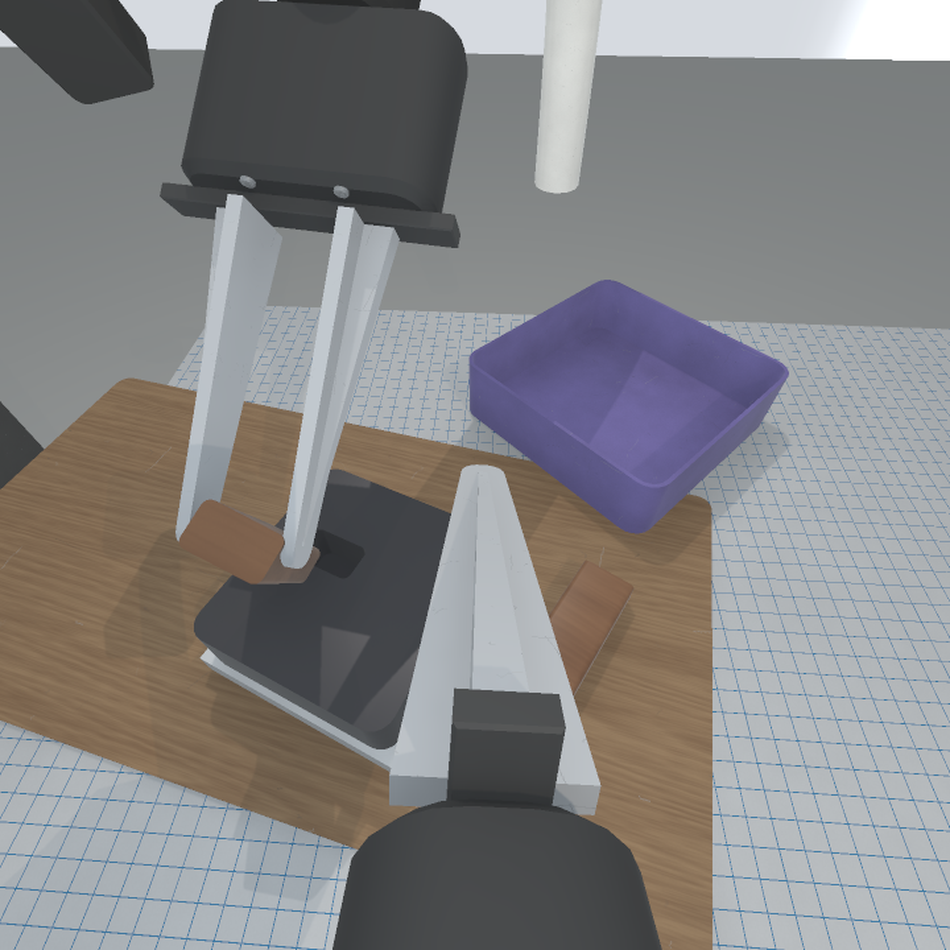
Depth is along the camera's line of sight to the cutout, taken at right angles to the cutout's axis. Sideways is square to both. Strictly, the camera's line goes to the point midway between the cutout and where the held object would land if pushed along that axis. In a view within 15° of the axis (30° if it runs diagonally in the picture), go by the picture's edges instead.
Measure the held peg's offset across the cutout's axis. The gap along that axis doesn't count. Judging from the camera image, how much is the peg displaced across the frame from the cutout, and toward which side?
20 mm toward the left
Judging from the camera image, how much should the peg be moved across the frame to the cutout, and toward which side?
20 mm toward the right
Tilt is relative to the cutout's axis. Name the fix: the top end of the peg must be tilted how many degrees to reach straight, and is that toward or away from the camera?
29 degrees away from the camera
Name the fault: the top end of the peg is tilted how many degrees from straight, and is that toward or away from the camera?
29 degrees toward the camera
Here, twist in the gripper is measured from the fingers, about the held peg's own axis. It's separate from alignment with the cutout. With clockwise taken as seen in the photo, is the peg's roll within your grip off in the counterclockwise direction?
No
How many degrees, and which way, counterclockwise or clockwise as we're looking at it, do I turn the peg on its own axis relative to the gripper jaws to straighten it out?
15 degrees counterclockwise
